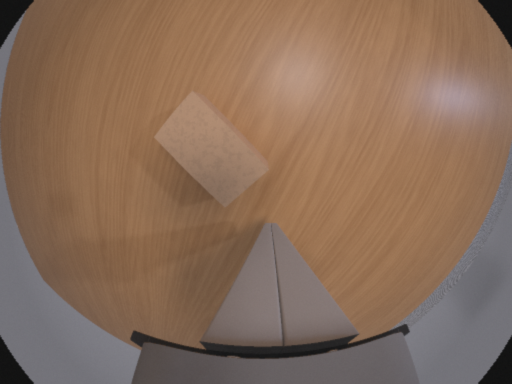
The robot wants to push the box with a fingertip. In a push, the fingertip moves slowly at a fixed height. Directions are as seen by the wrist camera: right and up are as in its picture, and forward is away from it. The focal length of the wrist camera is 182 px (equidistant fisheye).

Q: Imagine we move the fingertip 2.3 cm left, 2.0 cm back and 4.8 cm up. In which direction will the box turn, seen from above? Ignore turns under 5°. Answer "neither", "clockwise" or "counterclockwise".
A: counterclockwise

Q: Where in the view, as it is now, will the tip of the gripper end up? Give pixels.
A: (238, 165)

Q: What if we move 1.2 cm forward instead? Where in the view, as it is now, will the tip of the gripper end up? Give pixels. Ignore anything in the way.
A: (269, 227)

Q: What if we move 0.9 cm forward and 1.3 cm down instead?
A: (269, 242)

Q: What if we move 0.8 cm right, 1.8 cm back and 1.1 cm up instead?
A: (283, 219)

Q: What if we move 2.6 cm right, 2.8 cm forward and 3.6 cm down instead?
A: (294, 258)

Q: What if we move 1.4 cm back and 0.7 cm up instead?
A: (271, 224)
